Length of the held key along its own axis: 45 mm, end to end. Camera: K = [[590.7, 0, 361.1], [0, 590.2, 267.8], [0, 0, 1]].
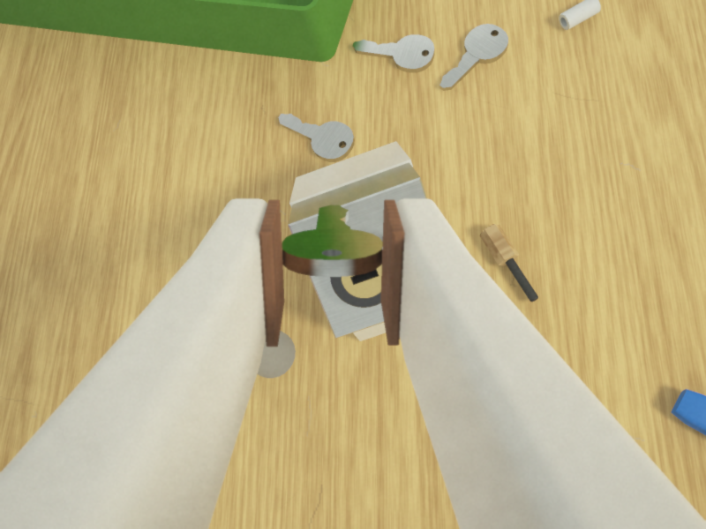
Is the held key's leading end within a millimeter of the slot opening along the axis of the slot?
No
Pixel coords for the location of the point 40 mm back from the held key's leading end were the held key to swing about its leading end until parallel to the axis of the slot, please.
(337, 258)
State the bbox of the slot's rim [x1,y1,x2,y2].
[350, 268, 379, 285]
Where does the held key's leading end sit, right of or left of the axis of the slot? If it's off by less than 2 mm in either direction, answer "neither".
Left
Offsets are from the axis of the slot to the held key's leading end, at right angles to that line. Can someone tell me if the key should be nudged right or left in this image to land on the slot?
It should be nudged right.
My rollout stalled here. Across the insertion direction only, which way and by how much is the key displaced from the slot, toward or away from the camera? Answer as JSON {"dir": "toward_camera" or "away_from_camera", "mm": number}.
{"dir": "toward_camera", "mm": 24.8}
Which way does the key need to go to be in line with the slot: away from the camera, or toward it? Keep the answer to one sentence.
It needs to go away from the camera.
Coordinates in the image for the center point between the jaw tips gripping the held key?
(332, 252)
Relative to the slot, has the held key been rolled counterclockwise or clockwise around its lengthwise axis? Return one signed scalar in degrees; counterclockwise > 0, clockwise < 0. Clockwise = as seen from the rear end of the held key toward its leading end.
-20.0
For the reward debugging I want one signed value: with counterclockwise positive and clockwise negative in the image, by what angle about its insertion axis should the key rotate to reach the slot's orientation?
20.0°
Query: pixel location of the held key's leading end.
(334, 209)
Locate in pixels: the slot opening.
(364, 276)
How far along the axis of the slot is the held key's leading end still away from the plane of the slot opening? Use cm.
1.25 cm
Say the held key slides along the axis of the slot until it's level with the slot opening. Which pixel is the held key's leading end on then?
(334, 198)
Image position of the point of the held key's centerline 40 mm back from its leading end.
(332, 260)
